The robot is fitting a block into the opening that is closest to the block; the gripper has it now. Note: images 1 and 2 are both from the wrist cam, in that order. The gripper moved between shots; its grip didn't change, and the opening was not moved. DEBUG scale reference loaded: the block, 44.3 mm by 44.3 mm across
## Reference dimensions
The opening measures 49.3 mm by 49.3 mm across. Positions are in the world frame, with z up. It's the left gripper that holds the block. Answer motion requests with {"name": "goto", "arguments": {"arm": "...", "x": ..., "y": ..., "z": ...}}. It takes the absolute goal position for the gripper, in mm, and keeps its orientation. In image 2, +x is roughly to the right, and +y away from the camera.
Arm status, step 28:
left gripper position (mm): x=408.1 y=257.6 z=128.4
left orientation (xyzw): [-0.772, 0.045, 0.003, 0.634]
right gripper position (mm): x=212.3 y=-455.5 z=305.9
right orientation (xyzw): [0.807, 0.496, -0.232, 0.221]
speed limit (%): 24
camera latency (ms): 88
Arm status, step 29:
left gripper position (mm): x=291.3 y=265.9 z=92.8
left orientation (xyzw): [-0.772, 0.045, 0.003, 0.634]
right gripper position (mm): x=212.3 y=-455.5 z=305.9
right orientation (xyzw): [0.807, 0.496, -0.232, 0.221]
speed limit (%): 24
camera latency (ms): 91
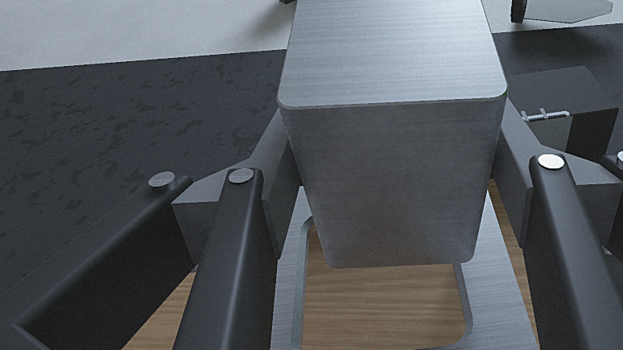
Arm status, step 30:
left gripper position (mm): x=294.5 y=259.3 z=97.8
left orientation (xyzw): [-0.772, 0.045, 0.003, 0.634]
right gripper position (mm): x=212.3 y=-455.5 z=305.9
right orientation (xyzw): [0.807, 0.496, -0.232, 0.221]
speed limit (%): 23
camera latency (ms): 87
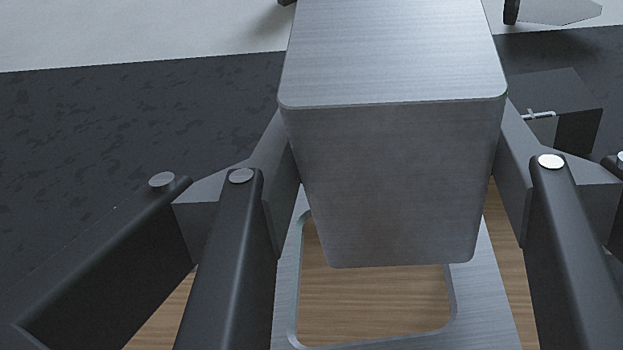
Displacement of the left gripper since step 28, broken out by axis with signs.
x=-113.6 y=1.7 z=-30.6
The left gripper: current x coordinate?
294.5 mm
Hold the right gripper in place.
{"name": "goto", "arguments": {"arm": "right", "x": 212.3, "y": -455.5, "z": 305.9}}
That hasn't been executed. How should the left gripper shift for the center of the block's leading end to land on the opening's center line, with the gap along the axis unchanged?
{"name": "goto", "arguments": {"arm": "left", "x": 282.0, "y": 250.6, "z": 97.8}}
